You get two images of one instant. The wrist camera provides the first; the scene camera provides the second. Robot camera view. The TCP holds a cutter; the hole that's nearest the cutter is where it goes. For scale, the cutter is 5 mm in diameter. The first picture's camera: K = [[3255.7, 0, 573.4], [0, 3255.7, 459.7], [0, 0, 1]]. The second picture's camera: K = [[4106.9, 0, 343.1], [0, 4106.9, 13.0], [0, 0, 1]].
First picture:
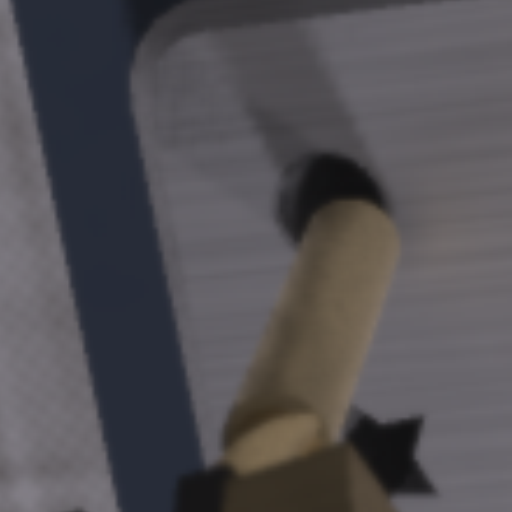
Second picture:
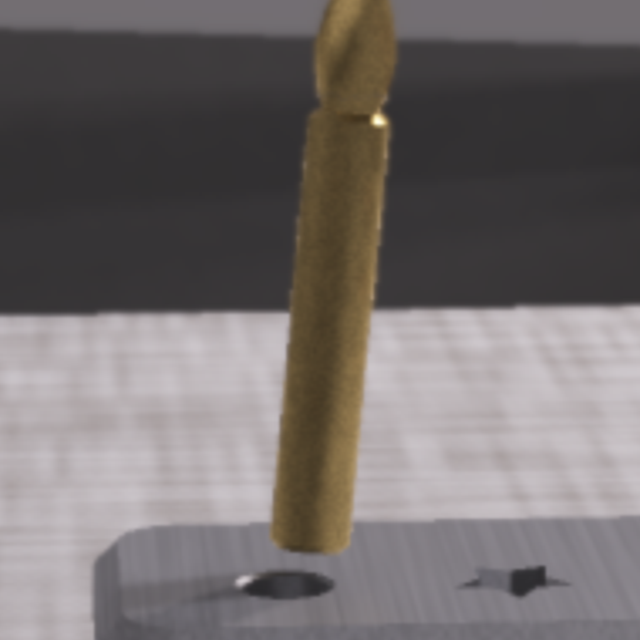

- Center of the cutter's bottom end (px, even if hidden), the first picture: x=353, y=241
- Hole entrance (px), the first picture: x=329, y=208
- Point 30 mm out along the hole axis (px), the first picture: x=148, y=376
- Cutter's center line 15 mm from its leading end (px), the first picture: x=312, y=348
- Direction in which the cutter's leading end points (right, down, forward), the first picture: [0.07, -0.40, 0.91]
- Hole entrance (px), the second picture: x=285, y=584
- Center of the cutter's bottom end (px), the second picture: x=308, y=549
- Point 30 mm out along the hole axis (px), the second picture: x=284, y=101
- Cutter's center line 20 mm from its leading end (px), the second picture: x=339, y=226
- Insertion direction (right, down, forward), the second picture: [0.00, 0.99, 0.14]
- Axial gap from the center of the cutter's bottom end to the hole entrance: 1.8 mm
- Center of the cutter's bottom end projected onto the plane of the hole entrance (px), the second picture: x=308, y=577
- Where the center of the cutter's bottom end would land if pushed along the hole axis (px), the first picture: x=362, y=233
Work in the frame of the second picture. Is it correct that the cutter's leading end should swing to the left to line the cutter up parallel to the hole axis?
No
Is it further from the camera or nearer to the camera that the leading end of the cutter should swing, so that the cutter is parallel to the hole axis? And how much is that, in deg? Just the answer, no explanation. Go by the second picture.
7° further
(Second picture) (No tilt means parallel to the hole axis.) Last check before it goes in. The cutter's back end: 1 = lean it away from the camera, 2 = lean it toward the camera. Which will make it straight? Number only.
2
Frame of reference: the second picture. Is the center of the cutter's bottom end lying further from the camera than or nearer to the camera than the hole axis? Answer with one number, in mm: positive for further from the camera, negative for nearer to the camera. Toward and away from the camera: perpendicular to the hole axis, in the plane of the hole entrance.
+1.6
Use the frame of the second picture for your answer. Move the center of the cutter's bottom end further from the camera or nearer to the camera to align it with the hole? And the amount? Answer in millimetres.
1.6 mm nearer
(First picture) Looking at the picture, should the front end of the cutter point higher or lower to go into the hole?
lower
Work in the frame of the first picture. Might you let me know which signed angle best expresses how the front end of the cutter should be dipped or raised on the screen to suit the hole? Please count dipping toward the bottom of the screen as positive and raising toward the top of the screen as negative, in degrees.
+5°
